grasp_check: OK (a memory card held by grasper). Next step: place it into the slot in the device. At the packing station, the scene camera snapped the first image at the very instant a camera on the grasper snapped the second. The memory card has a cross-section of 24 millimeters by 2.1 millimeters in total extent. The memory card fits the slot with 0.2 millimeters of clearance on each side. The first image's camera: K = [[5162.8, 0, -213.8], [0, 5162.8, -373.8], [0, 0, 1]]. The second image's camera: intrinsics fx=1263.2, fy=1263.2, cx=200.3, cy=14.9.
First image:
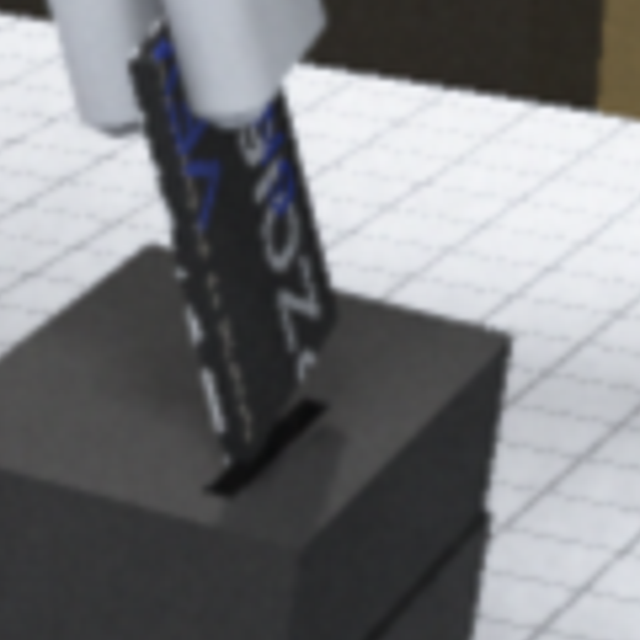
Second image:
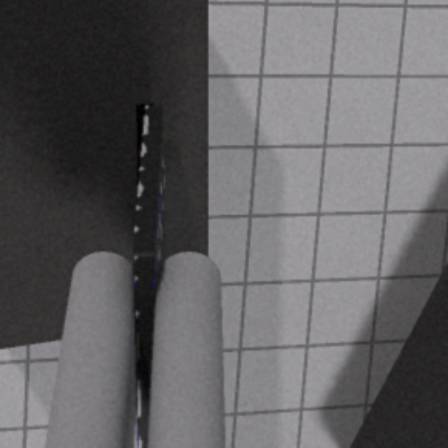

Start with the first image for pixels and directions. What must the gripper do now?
Tilt the memory card's tail end 21° right and 5° away from the camera, pivoting on its leading end. Move the memory card 0.06 cm left and 0.17 cm toward the camera. Then slide it straight in.
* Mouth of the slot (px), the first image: [268, 447]
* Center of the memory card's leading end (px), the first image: [284, 390]
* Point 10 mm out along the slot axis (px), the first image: [287, 321]
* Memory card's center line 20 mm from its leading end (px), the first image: [225, 145]
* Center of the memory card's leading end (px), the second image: [156, 192]
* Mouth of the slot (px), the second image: [146, 195]
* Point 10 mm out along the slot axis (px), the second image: [170, 224]
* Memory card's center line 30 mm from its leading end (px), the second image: [146, 344]
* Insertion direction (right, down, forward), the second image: [-0.32, -0.21, 0.92]
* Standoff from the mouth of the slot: 0.40 cm
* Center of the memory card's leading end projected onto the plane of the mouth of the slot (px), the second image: [146, 182]
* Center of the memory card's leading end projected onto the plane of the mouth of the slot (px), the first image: [277, 440]

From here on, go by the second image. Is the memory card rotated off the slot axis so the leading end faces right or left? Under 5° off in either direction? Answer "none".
Right

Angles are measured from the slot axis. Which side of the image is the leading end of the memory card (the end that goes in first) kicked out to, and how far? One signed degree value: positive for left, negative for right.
-18°
